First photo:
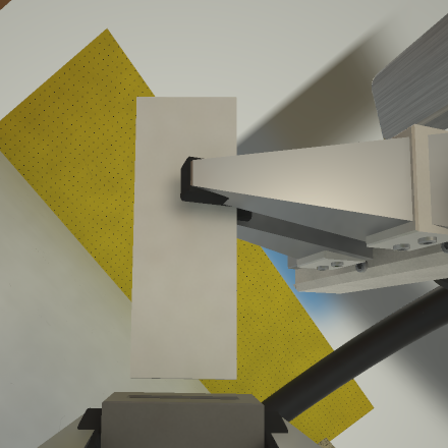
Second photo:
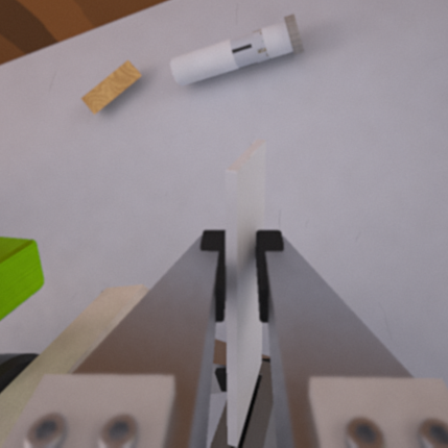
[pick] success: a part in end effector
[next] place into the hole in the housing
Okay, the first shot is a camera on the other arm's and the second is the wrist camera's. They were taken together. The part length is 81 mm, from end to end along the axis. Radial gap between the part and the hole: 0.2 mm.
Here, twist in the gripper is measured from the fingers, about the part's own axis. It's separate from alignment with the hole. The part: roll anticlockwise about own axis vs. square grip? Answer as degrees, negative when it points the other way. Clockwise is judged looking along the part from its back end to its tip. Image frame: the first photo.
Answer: -16
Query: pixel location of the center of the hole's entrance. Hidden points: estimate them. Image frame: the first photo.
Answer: (182, 397)
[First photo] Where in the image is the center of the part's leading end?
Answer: (183, 378)
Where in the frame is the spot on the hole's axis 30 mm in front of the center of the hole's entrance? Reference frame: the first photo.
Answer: (184, 288)
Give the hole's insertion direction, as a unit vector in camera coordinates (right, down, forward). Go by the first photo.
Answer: [-0.01, 1.00, -0.08]
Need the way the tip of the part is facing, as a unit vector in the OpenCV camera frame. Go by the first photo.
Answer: [-0.01, 1.00, -0.08]
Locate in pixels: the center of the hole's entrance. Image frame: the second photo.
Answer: (246, 411)
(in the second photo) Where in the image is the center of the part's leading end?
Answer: (246, 399)
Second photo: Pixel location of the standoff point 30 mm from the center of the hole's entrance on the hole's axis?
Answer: (246, 332)
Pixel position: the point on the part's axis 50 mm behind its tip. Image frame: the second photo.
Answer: (247, 257)
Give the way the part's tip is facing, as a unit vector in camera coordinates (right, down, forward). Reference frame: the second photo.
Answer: [0.00, 0.97, 0.24]
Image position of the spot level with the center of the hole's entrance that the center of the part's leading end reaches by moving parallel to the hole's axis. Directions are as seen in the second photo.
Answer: (246, 412)
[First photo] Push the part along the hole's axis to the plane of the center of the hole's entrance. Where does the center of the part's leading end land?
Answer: (182, 397)
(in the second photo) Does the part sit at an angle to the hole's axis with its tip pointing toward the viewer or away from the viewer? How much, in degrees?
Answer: 0°
